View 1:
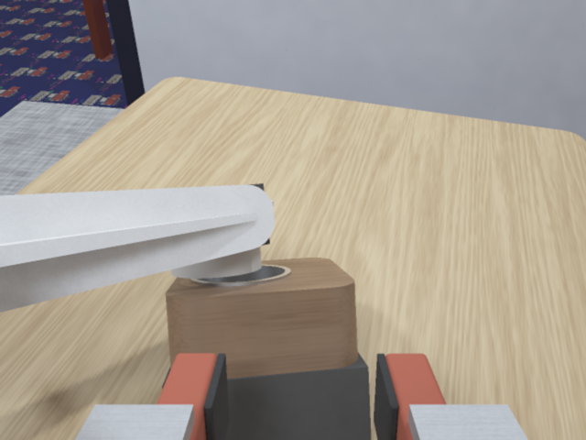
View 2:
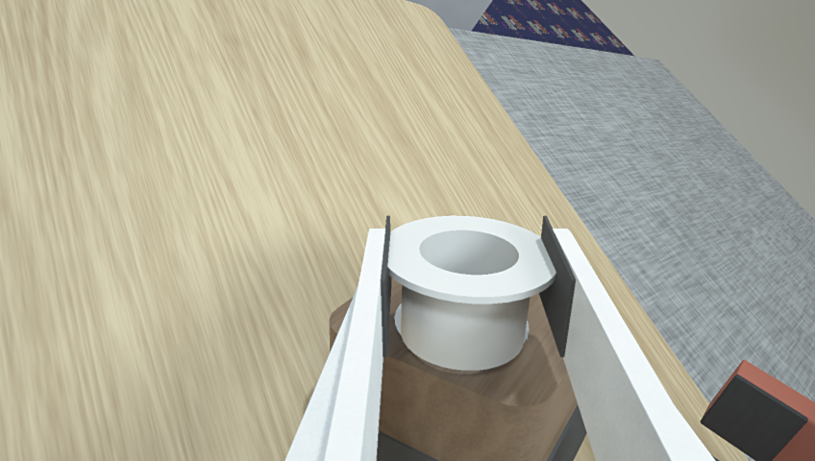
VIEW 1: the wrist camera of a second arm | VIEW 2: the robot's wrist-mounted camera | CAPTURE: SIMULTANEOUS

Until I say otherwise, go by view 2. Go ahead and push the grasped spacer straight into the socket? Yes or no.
No. Shift the grasped spacer 10.9 mm further from the camera. Then slide it straight in.
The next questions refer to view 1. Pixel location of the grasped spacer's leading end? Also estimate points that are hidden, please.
(216, 269)
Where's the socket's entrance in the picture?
(240, 273)
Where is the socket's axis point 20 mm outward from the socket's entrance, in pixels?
(238, 226)
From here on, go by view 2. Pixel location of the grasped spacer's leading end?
(462, 331)
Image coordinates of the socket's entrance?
(461, 320)
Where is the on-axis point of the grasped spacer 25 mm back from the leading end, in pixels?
(468, 257)
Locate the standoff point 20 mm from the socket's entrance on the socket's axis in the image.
(466, 264)
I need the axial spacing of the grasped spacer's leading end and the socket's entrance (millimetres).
3.0 mm
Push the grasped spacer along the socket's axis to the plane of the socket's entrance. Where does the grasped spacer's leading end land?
(461, 339)
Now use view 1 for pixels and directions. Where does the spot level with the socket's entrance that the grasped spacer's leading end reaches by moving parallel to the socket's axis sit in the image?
(217, 276)
